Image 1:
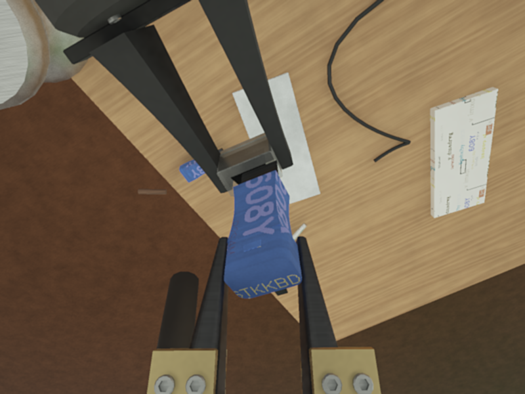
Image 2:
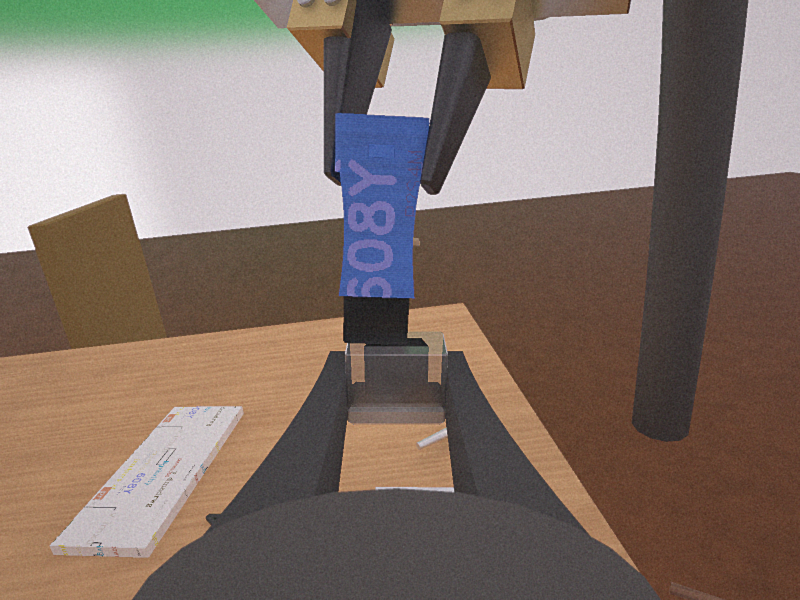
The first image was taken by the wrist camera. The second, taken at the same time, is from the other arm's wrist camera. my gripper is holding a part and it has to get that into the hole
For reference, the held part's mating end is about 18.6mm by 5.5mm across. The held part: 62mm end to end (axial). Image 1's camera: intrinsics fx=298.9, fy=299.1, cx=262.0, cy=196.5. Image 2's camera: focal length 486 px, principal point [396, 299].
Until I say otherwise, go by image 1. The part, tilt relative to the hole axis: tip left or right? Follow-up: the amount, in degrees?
Right, 1°

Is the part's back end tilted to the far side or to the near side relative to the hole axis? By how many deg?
Far side, 3°
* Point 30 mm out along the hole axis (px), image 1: [249, 213]
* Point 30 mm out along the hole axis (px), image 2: [396, 243]
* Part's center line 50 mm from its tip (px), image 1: [262, 250]

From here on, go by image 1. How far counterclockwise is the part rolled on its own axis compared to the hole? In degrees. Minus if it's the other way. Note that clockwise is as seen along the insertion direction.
2
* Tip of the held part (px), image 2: [375, 340]
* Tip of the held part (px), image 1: [261, 171]
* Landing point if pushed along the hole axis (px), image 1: [261, 170]
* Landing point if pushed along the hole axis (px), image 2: [375, 342]
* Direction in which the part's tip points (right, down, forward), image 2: [-0.04, 0.95, 0.31]
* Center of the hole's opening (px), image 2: [396, 342]
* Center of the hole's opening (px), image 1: [249, 175]

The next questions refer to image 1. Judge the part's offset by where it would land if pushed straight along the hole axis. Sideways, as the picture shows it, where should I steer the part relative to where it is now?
Further left

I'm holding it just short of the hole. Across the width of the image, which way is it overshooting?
To the right.
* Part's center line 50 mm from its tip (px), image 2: [381, 165]

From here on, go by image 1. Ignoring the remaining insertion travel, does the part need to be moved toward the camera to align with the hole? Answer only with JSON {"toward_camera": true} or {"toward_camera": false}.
{"toward_camera": false}

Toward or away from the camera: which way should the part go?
Away from the camera

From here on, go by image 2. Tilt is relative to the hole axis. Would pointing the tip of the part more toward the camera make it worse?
Yes

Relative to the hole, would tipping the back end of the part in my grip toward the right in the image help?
No
